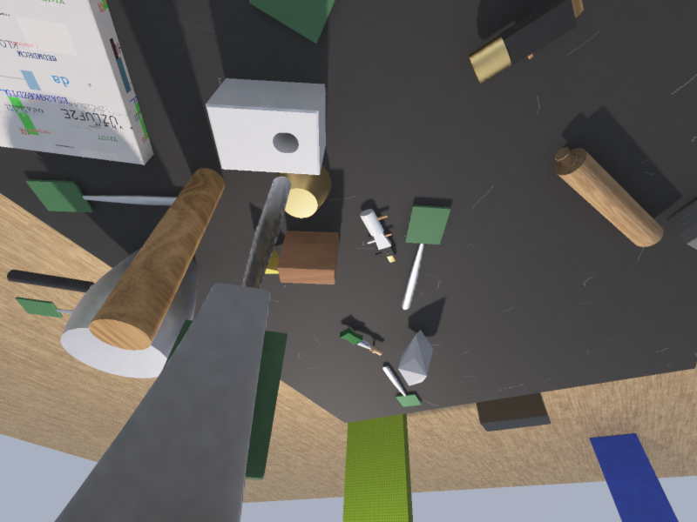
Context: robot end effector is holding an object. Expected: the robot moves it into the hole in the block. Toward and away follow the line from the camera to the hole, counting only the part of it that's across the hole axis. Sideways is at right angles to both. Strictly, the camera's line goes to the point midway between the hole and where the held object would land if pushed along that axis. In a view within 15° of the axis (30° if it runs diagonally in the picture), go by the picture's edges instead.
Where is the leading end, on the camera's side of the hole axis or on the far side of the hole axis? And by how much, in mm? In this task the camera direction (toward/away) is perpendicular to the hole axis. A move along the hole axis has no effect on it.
2.3 mm to the camera's side
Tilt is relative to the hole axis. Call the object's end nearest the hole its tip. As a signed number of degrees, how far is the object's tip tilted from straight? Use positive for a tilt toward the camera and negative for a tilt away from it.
-7°
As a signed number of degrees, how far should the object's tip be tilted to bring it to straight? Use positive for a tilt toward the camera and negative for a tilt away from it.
+7°
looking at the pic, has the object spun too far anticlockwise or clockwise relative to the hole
clockwise
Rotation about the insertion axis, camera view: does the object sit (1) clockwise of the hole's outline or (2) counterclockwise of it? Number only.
1
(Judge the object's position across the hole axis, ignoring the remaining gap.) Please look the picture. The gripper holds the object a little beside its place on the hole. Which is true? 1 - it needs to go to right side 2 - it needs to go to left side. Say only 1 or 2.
2
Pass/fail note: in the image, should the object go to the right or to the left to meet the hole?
To the left
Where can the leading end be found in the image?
(283, 180)
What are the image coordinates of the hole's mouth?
(285, 143)
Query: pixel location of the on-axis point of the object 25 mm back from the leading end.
(275, 205)
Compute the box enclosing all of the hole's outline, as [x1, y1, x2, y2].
[272, 132, 298, 153]
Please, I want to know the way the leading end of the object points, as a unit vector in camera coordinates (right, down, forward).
[0.00, -0.64, 0.77]
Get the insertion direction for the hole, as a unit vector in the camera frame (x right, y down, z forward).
[0.05, -0.72, 0.69]
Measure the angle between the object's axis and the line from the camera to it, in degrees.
29
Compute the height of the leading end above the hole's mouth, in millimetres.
38.8
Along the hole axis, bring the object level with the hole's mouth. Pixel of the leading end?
(295, 143)
